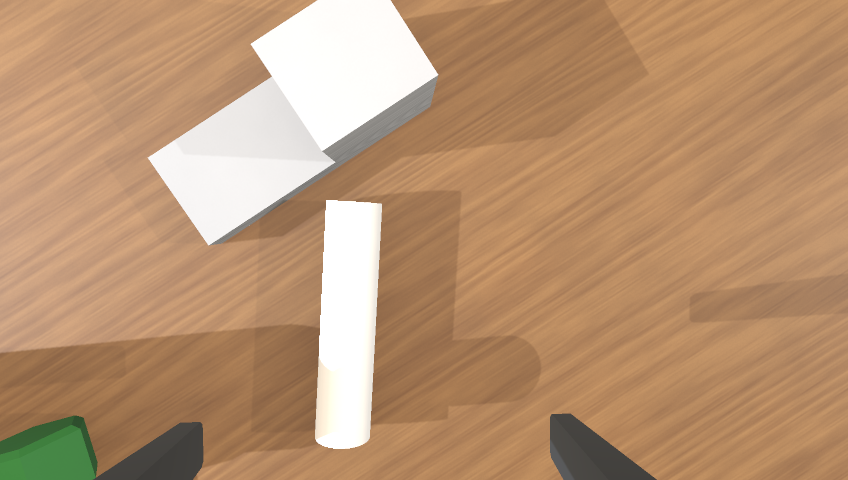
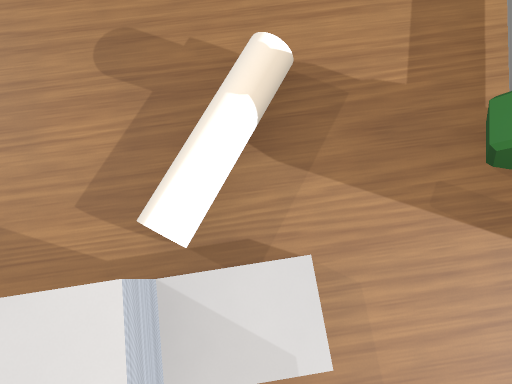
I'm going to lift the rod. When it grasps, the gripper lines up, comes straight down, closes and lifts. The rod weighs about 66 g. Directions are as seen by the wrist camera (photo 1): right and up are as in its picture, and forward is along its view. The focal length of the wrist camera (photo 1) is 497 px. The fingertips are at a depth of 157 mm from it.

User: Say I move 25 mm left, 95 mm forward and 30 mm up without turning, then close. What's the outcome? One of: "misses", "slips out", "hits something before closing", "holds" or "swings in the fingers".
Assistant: holds

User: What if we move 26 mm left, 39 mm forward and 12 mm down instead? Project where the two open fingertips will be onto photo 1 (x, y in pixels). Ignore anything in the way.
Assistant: (180, 431) and (460, 425)
